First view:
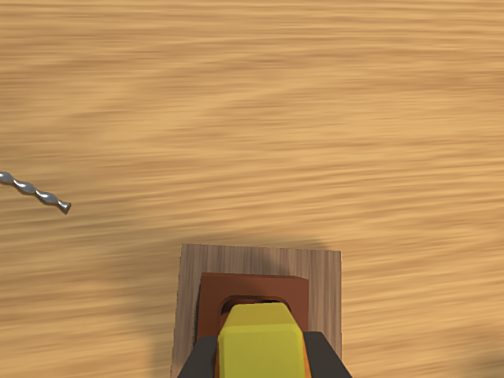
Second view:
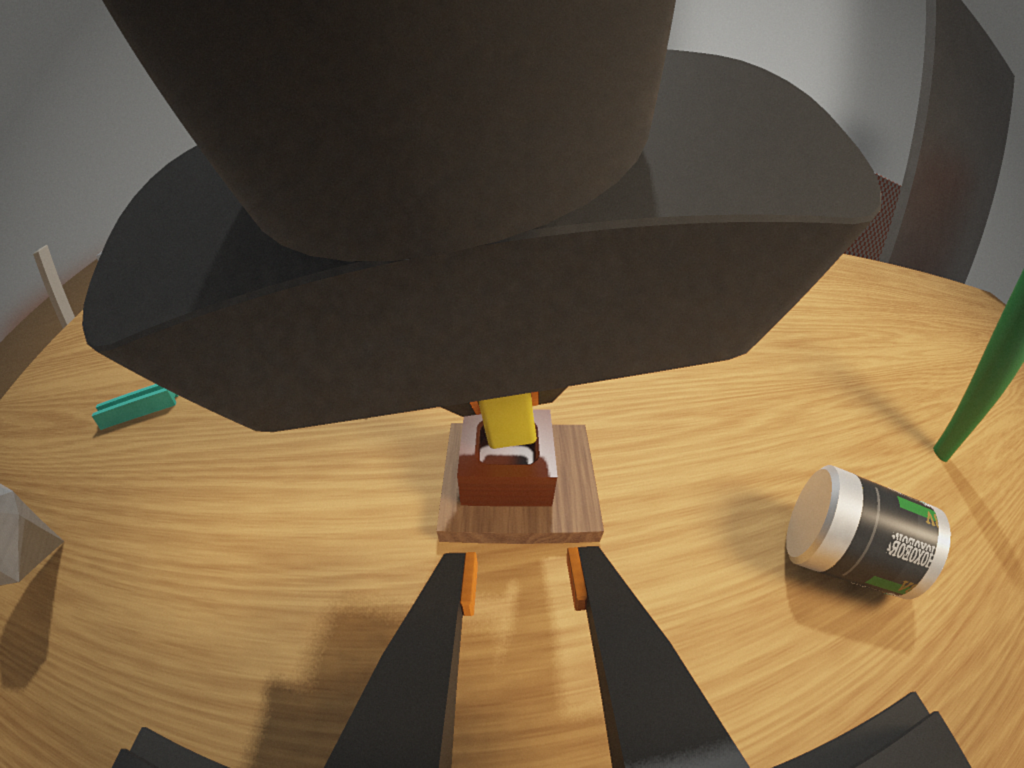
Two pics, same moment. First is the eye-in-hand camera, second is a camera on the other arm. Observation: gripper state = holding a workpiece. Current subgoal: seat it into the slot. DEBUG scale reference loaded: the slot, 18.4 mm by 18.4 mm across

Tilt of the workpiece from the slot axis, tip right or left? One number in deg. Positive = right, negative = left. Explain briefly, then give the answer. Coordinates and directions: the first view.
Tip at (260, 332)
30 mm back along its center line: (261, 370)
If it were straight, that would be at (286, 372)
The difference has a component of 24.5 px left
At about 5.56 px/mm, that's 24.5 / 5.56 = 4.4 mm
Its back end leans asin(4.4 / 30) = 8° that way, so its tip points right
=> 8
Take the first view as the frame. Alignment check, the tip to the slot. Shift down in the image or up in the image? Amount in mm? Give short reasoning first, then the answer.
Tip at (260, 332), slot at (253, 335)
Gap along the axis ≈ 3.0 mm
Pushed straight in, it lands at (258, 330)
Its miss has a component of 4.8 px up in the image
Scale that way ≈ 3.91 px/mm
Offset = 4.8 / 3.91 = 1.2 mm
=> 1.2 mm down
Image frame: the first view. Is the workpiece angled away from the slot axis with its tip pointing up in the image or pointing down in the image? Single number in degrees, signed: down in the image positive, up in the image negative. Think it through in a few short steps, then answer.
Tip at (260, 332)
30 mm back along its center line: (261, 370)
If it were straight, that would be at (286, 372)
The difference has a component of 2.3 px up in the image
At about 6.12 px/mm, that's 2.3 / 6.12 = 0.4 mm
Its back end leans asin(0.4 / 30) = 1° that way, so its tip points down in the image
=> 1
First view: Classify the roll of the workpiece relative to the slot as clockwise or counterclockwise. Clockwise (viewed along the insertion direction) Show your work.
Across its tip, its midline runs from (235, 334) to (285, 331)
Matched to the slot, that would run from (235, 331) to (285, 334)
So it's rolled about 5° counterclockwise
=> Counterclockwise
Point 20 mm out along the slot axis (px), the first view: (266, 357)
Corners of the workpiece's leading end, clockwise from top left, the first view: (234, 308), (283, 305), (286, 358), (236, 360)
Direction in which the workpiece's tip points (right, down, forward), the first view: [0.01, 0.20, 0.98]
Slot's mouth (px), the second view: (507, 440)
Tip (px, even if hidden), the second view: (511, 431)
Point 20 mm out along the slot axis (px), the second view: (508, 393)
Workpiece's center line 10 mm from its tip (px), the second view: (507, 408)
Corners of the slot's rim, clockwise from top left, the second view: (480, 420), (534, 421), (536, 462), (477, 461)
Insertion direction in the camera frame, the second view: [-0.02, 0.78, 0.63]
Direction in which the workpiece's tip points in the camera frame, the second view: [0.13, 0.77, 0.62]
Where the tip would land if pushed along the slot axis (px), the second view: (511, 437)
